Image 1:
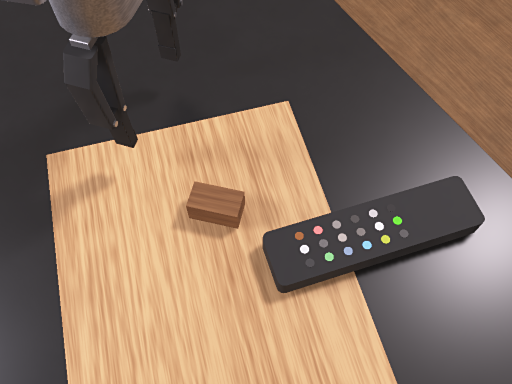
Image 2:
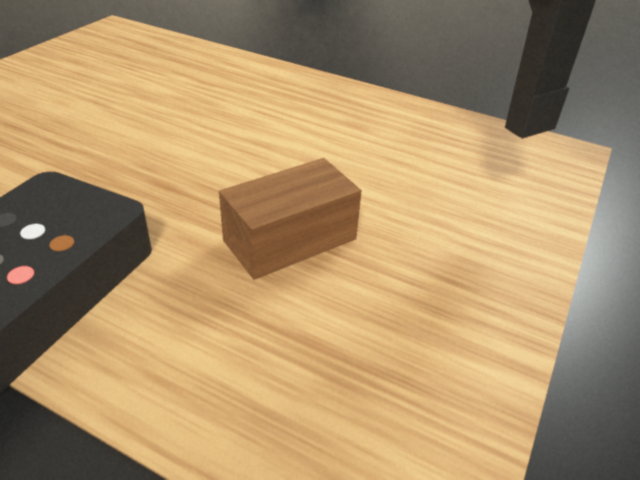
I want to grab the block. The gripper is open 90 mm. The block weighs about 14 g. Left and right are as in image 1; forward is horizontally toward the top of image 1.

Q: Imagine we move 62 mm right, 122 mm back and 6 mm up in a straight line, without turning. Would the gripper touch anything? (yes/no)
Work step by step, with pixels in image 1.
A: Path of the gripper's tip: [150, 96] to [214, 217]
Height above the table: 38 mm to 44 mm
Nothing is in the way.
Answer: no
